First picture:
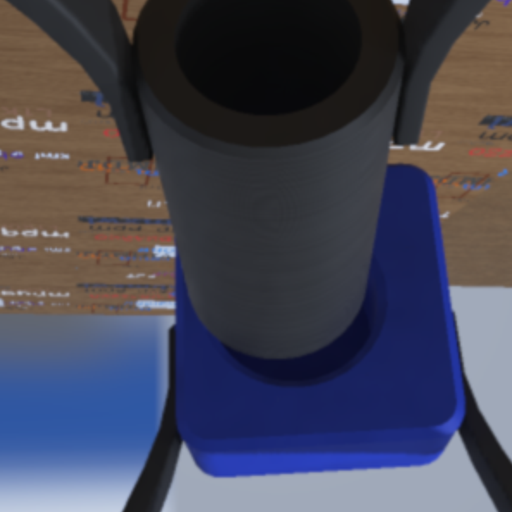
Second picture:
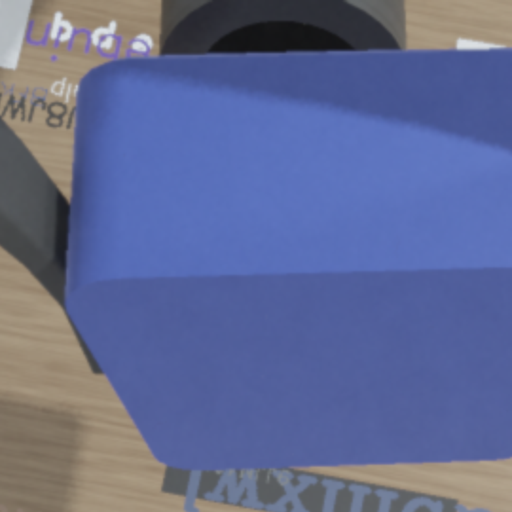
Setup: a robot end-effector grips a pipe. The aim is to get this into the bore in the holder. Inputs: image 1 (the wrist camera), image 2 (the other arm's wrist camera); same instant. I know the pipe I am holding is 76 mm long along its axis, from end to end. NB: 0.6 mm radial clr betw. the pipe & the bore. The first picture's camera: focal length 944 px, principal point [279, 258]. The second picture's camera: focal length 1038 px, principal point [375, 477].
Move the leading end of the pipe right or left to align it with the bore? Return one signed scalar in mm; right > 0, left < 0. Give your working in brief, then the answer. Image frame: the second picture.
Tip at [284, 82], bore at [310, 200]
Gap along the axis ≈ 18.9 mm
Pushed straight in, it lands at [286, 192]
Its miss has a component of 23.5 px left
Scale that way ≈ 6.86 px/mm
Offset = 23.5 / 6.86 = 3.4 mm
So: 3.4
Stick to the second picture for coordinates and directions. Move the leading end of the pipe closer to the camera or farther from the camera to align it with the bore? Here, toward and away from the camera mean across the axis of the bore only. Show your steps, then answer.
The second picture: tip at [284, 82], bore at [310, 200]
The first picture: tip at [276, 273], bore at [293, 296]
Let g be the gap along the axis, d the offset away from the second picture's camera, and s the offset to the right in the second picture
s ≈ -3.4 mm
In the second picture it looks 17.1 mm out along the axis: 0.85 g - 0.53 d - 0.01 s = 17.1
In the first picture it looks 4.8 mm out along the axis: 0.37 g + 0.93 d + 0.07 s = 4.8
Solving: g = 18.8 mm, d = -2.1 mm
So: Farther
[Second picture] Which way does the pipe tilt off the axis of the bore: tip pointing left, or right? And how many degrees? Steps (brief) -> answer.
Tip at [284, 82]
10 mm back along its center line: [284, 29]
If it were straight, that would be at [283, 27]
The difference has a component of 0.9 px right
At about 6.54 px/mm, that's 0.9 / 6.54 = 0.1 mm
Its back end leans asin(0.1 / 10) = 1° that way, so its tip points left
So: 1 deg left
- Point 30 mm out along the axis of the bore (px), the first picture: [291, 240]
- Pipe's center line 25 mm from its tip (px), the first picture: [274, 216]
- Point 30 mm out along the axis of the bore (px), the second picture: [306, 31]
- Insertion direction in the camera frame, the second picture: [0.04, 0.95, -0.30]
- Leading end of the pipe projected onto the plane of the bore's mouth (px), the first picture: [279, 306]
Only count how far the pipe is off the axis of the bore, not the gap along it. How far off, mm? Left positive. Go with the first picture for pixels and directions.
3.3 mm
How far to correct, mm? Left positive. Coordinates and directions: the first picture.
-3.3 mm
